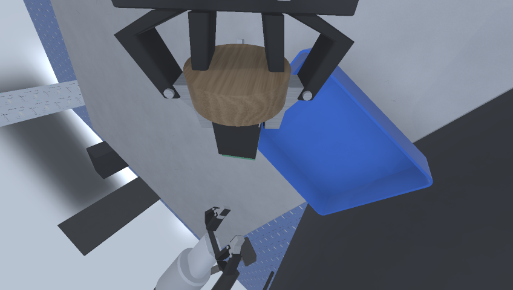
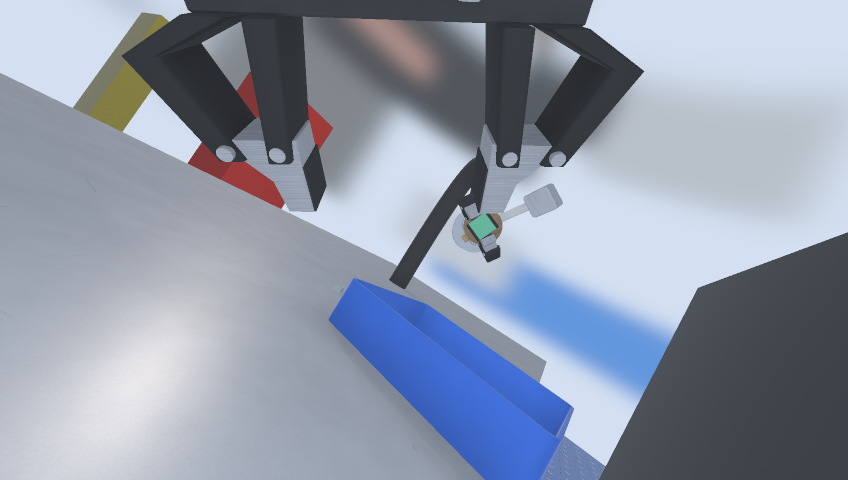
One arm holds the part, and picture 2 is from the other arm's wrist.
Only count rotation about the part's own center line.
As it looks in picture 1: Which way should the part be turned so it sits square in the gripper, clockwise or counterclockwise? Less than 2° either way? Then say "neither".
Counterclockwise

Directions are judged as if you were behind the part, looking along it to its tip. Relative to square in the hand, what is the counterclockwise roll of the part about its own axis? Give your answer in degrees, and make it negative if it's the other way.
-9.7

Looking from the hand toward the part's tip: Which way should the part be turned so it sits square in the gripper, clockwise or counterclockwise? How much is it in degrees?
Counterclockwise, 9.7°

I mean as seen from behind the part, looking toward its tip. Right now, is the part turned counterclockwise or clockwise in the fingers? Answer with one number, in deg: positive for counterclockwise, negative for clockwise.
-9.7
